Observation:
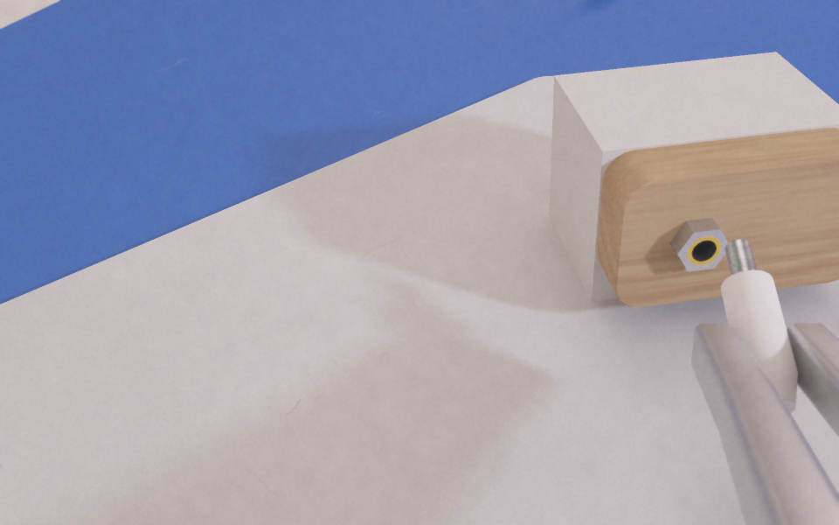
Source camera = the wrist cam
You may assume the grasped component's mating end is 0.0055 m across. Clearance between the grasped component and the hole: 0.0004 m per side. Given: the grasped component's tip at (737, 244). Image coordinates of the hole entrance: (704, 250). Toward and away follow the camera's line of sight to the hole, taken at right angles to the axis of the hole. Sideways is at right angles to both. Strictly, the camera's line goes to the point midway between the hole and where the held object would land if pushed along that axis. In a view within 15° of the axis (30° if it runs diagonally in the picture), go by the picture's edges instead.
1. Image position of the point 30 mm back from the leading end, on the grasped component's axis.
(765, 362)

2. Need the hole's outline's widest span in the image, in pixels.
26 px

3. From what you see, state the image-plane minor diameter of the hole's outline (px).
19 px

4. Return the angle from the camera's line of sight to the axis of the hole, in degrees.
42.6°

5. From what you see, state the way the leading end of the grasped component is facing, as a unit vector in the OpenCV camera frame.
[0.02, -0.80, 0.60]

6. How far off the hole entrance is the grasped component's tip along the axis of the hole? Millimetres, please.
15 mm

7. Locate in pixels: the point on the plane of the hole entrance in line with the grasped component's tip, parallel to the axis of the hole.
(709, 207)

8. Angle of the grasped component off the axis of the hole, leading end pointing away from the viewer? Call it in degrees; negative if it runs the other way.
-8.9

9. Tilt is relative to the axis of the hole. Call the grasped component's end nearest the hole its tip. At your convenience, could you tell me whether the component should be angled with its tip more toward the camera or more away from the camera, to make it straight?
Away

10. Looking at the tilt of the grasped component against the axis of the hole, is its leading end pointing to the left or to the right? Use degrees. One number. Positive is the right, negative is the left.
18.1

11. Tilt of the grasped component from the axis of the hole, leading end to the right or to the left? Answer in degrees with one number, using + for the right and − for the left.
18.1

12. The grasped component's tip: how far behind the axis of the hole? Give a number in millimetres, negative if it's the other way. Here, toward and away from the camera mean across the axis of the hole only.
-10

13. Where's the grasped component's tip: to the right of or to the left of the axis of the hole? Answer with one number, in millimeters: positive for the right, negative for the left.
7
